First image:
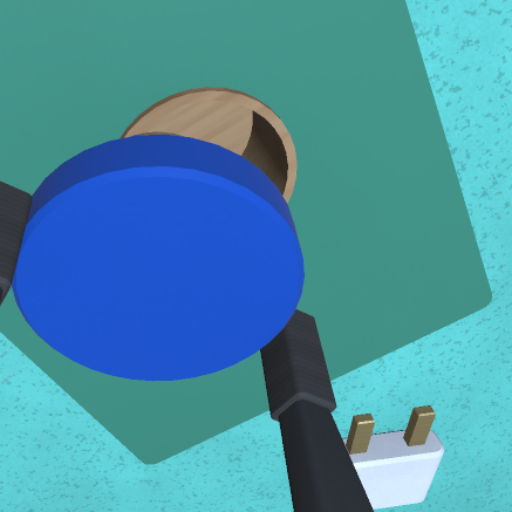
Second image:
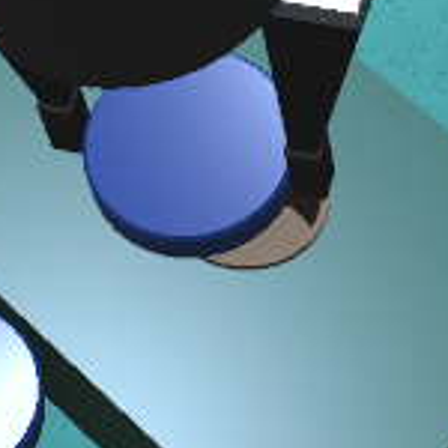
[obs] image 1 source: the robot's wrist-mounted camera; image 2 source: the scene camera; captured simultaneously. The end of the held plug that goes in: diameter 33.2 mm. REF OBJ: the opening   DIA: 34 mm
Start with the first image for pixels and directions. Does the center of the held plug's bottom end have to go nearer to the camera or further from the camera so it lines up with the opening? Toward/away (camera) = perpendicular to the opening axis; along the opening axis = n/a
further
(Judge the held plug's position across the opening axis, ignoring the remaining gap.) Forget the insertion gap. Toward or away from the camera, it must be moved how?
Away from the camera
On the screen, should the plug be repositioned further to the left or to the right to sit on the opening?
It should be repositioned further to the right.
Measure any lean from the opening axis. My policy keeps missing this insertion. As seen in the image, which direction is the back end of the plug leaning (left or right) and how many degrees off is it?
Left, 9 degrees
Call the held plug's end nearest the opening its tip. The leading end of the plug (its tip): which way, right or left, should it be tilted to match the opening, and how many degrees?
Left, 9°
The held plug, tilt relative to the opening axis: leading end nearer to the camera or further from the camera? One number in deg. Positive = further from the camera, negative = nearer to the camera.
-3
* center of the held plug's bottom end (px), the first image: (157, 193)
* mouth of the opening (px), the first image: (203, 184)
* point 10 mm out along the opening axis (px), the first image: (214, 211)
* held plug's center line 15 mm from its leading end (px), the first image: (157, 243)
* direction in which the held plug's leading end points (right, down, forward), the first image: [0.01, -0.69, 0.73]
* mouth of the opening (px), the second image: (245, 194)
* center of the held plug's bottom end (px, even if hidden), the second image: (204, 196)
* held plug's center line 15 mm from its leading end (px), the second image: (196, 167)
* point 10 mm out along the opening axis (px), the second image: (246, 169)
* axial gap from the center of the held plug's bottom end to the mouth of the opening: 0.0024 m
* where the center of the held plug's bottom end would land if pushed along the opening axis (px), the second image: (204, 202)
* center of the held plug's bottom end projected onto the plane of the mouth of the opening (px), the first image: (155, 187)
